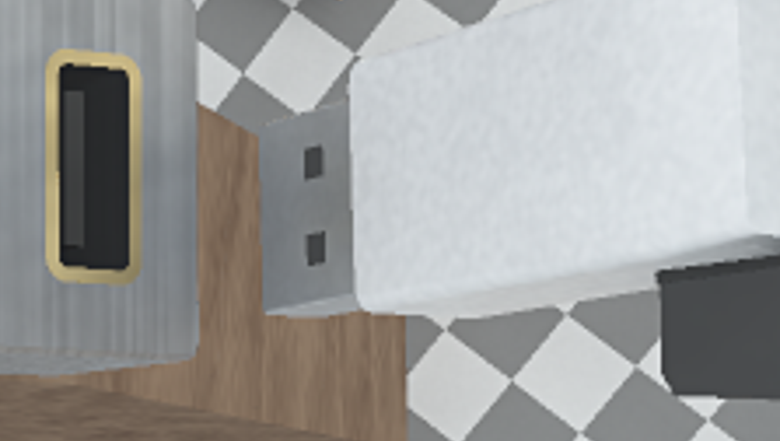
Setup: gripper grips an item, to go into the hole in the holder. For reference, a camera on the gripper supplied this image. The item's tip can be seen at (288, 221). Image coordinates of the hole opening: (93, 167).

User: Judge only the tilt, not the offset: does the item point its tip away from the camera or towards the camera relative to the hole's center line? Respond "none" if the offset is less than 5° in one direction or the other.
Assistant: none

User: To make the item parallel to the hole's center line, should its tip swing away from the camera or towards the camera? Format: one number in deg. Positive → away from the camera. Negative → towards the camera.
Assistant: +1

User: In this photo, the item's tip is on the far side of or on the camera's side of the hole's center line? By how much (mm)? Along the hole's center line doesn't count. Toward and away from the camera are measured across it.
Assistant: Far side, 12.1 mm

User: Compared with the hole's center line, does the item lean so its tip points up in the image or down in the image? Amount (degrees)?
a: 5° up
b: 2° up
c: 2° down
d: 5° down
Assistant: c

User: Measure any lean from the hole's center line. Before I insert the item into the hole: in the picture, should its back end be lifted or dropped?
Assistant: Dropped

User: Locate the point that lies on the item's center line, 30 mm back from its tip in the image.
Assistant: (638, 137)

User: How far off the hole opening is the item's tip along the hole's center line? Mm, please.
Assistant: 1.7 mm

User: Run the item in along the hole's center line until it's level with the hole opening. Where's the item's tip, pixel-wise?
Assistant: (271, 224)

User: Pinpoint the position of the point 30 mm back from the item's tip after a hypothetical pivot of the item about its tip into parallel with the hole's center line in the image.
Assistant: (638, 155)
